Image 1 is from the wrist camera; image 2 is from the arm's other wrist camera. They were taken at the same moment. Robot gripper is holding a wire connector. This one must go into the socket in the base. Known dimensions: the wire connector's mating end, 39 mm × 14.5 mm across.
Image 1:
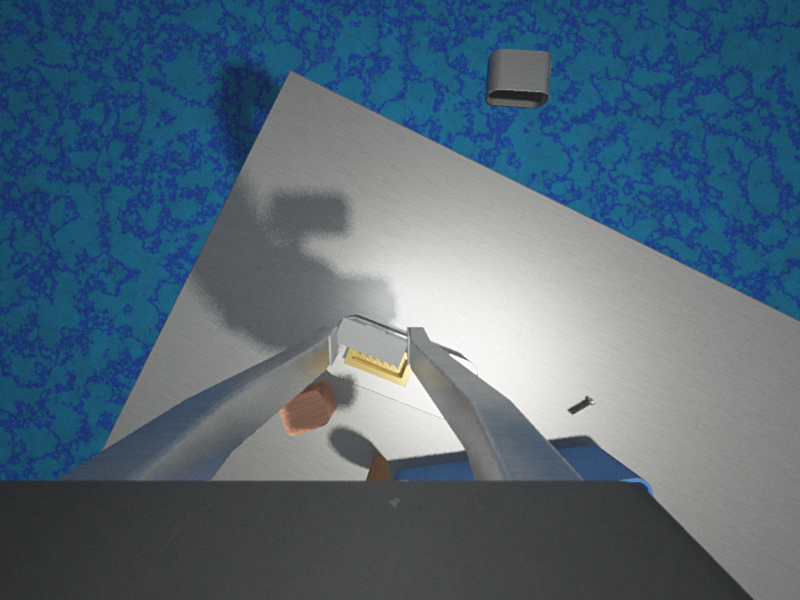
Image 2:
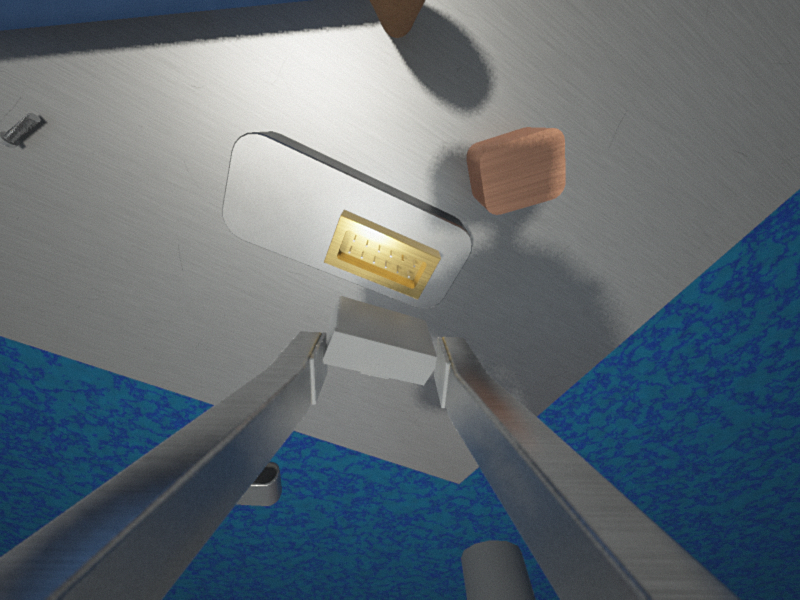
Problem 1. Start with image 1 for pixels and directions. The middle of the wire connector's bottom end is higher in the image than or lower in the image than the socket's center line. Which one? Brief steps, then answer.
Leading end at (378, 339), socket at (380, 359)
Gap along the axis ≈ 23.0 mm
Pushed straight in, it lands at (380, 335)
Its miss has a component of 24.7 px up in the image
Scale that way ≈ 1.38 px/mm
Offset = 24.7 / 1.38 = 17.9 mm
Answer: Higher

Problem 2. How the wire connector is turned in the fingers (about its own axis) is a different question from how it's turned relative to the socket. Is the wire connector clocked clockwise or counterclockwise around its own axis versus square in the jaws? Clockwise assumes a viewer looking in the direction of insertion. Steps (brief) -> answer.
Across its leading end, its midline runs from (374, 349) to (382, 328)
Square in the fingers, that would run from (378, 350) to (378, 327)
So it's rolled about 21° clockwise
Answer: Clockwise

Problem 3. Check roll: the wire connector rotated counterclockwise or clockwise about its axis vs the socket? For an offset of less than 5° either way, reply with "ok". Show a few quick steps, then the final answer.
Across its leading end, its midline runs from (374, 349) to (382, 328)
Matched to the socket, that would run from (373, 349) to (382, 328)
So it's rolled about 1° counterclockwise
Answer: ok

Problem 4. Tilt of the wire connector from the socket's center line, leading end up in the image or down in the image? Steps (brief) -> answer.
Leading end at (378, 339)
20 mm back along its center line: (371, 341)
If it were straight, that would be at (375, 343)
The difference has a component of 1.7 px up in the image
At about 1.71 px/mm, that's 1.7 / 1.71 = 1.0 mm
Its rear end leans asin(1.0 / 20) = 3° that way, so its leading end points down in the image
Answer: Down

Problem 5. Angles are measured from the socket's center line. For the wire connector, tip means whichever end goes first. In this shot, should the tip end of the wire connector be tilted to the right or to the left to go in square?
It should be tilted to the left.

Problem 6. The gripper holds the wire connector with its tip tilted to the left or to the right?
The tip is tilted to the right.
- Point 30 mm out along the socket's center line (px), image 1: (377, 369)
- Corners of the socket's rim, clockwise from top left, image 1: (358, 340), (409, 360), (401, 379), (351, 359)
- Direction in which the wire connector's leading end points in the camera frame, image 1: [0.11, 0.05, 0.99]
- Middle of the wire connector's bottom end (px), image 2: (379, 321)
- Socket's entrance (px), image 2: (382, 260)
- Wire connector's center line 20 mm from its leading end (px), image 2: (382, 354)
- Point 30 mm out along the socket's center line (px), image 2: (379, 292)
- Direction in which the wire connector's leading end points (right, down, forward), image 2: [-0.12, -0.54, 0.83]
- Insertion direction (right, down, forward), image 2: [-0.01, -0.50, 0.87]
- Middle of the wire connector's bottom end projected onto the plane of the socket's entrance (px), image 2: (381, 295)

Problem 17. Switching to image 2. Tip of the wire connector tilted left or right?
Left

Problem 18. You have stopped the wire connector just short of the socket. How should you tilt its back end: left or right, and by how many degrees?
Left, 7°

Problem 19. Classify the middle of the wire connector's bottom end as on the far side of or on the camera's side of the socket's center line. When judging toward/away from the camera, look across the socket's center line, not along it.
Far side

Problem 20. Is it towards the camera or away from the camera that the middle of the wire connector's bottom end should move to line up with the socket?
Towards
